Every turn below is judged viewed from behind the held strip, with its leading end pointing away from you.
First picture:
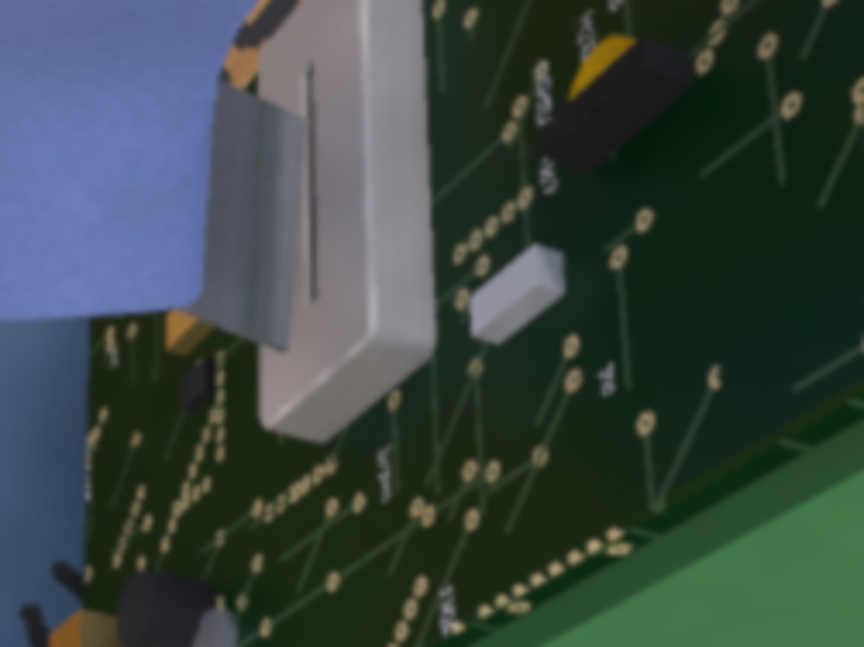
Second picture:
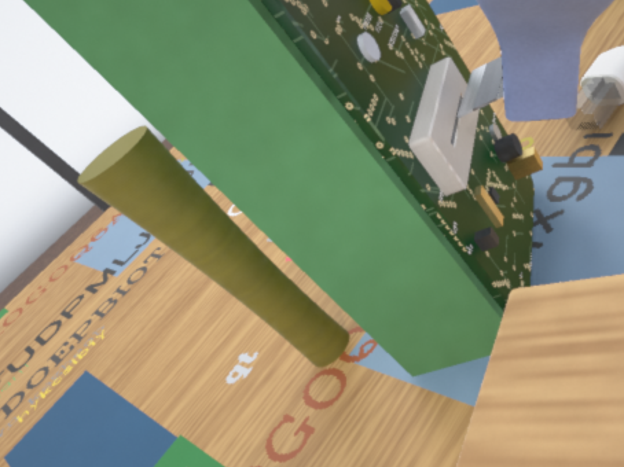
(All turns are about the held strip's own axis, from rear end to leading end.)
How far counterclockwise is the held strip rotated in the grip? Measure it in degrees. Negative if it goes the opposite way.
-15
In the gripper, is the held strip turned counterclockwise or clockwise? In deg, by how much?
15 deg clockwise
